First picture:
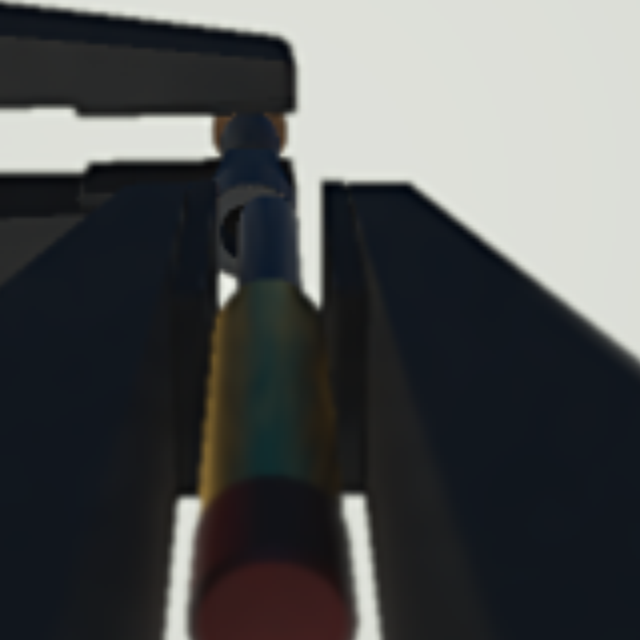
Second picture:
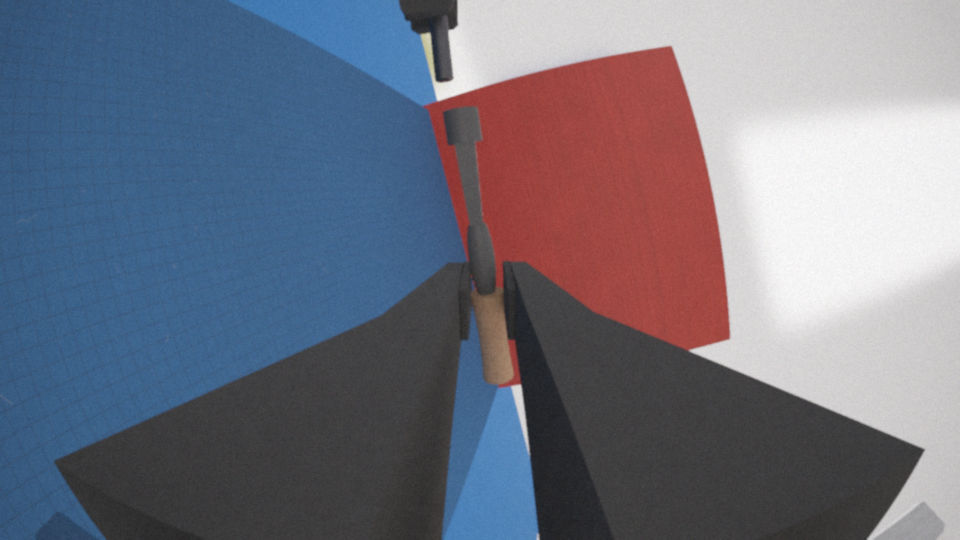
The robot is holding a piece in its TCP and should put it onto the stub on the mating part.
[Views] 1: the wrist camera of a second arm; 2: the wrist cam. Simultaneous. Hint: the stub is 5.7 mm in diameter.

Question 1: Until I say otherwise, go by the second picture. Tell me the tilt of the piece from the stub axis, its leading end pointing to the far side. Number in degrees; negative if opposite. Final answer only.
1
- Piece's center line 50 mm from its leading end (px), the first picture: (249, 141)
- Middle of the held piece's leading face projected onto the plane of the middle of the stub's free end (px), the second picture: (456, 78)
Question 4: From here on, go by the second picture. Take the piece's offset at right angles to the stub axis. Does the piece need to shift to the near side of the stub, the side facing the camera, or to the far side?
far
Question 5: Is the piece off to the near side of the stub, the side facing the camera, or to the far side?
near
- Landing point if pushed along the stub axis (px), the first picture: (249, 260)
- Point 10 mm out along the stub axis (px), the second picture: (448, 113)
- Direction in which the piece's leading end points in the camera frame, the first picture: [0.01, 0.21, -0.98]
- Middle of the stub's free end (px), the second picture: (444, 81)
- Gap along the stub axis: 10 mm
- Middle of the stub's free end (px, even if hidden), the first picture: (268, 222)
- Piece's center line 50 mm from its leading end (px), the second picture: (483, 271)
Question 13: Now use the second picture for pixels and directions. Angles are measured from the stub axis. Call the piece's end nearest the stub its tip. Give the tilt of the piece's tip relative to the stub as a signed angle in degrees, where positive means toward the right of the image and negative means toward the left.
-2°
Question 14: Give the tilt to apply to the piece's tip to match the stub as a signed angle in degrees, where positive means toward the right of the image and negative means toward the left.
+2°
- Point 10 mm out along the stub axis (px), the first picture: (268, 195)
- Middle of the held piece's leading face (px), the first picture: (249, 232)
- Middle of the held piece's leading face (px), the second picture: (460, 109)
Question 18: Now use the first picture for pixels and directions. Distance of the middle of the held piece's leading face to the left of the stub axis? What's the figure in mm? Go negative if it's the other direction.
2
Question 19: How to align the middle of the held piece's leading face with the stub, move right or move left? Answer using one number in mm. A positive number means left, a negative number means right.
-2
